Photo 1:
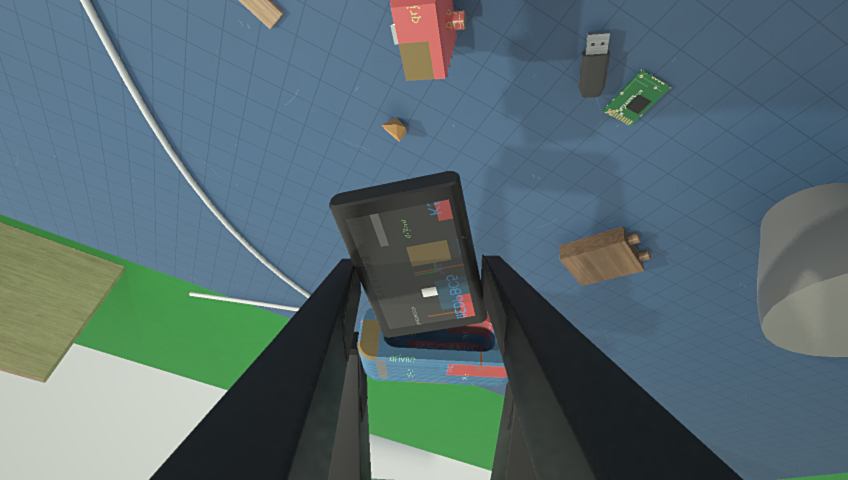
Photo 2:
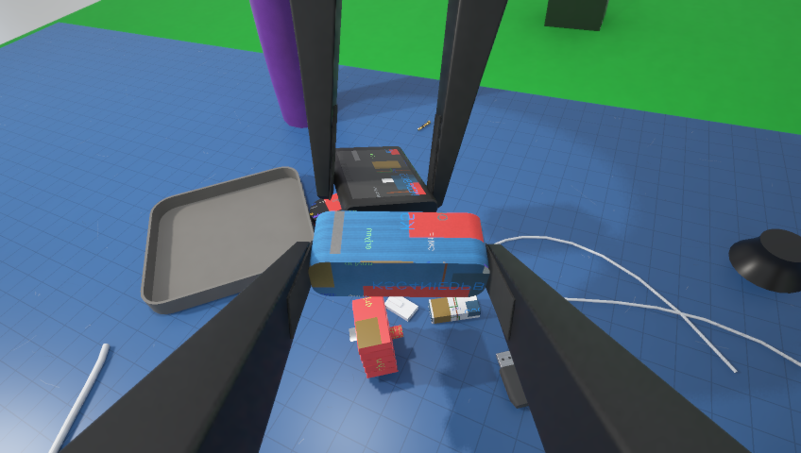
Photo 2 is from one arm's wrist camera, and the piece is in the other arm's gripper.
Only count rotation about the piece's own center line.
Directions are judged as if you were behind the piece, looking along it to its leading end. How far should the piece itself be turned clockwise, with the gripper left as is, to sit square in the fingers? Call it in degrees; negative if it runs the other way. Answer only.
-2

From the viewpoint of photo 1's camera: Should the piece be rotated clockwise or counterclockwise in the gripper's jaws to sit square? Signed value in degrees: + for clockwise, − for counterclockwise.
-2
